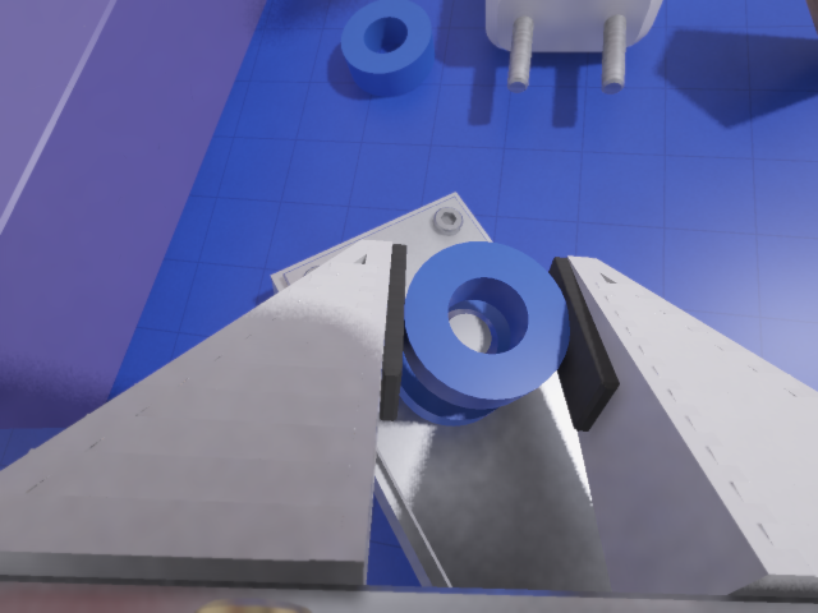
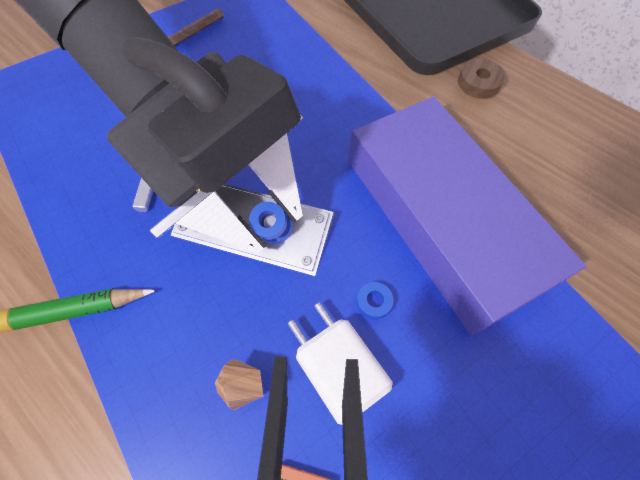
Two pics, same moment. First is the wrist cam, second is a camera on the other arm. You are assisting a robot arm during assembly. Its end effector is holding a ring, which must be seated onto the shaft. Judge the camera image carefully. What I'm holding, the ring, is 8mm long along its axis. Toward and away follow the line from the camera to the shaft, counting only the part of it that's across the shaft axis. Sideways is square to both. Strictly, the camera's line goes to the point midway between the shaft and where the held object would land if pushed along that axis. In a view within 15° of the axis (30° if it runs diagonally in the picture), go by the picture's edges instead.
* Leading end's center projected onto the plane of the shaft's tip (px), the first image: (473, 336)
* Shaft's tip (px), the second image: (271, 221)
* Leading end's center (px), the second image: (269, 222)
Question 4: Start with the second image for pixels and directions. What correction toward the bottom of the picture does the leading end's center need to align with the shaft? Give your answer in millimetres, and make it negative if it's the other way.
-1
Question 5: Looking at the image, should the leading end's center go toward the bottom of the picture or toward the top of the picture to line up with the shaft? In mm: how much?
Up, 1 mm
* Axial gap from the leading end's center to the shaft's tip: 1 mm
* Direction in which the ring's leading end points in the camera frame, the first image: [-0.11, 0.39, 0.92]
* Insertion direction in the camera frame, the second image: [0.07, 0.20, 0.98]
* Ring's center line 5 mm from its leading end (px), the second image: (268, 220)
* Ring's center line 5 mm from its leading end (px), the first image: (483, 321)
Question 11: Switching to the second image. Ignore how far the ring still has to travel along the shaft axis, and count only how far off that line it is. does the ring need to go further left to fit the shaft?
no
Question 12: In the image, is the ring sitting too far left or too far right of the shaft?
Left
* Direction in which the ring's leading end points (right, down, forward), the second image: [0.08, 0.19, 0.98]
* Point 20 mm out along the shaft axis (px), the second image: (264, 213)
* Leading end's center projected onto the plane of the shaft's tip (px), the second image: (270, 222)
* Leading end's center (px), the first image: (475, 333)
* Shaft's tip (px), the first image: (467, 336)
